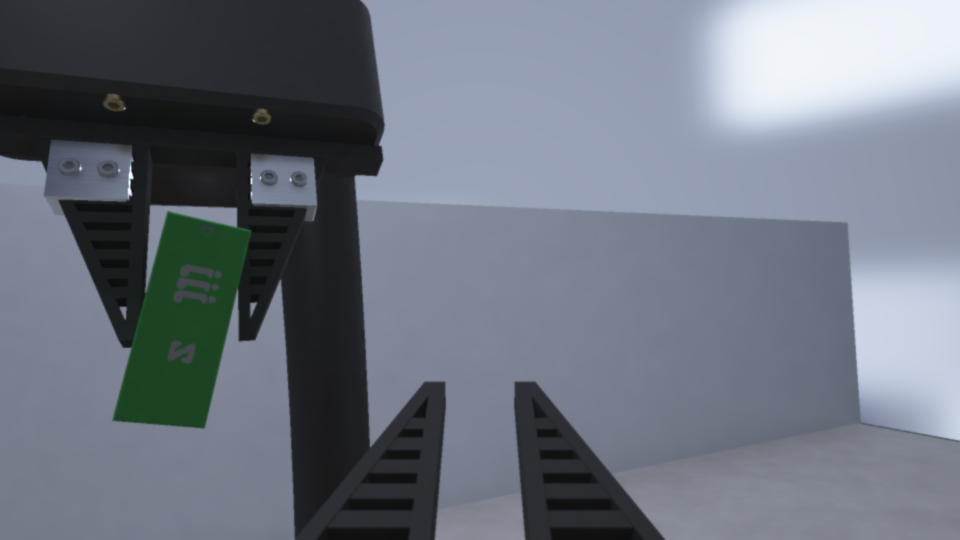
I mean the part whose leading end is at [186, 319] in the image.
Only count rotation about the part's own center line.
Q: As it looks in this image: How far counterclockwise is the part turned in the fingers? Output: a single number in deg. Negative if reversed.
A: -13
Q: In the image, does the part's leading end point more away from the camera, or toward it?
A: toward
